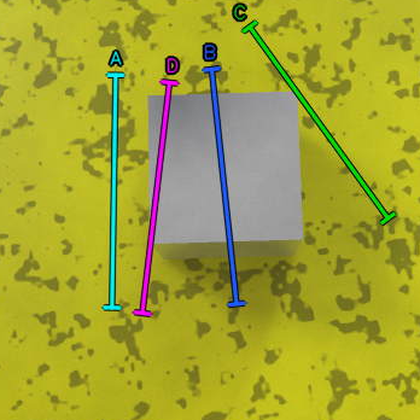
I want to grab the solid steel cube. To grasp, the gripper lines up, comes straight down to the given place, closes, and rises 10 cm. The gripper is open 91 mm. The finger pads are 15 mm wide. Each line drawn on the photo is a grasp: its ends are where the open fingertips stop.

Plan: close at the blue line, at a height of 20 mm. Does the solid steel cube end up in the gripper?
Yes
